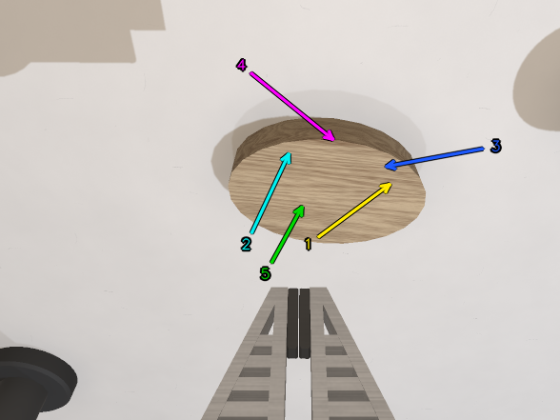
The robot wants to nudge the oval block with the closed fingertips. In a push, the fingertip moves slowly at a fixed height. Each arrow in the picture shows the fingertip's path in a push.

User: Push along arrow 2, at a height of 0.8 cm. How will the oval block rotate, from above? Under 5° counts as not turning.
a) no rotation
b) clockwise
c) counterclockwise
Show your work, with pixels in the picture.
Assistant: The push goes from (251, 232) to (288, 154).
In the picture, it goes mostly up.
The center of mass is at (326, 183). Projected to the push's height, it's at (326, 177).
The push's line passes left of the center of mass.
Pushing up, left of the center of mass, turns it clockwise.
Answer: b
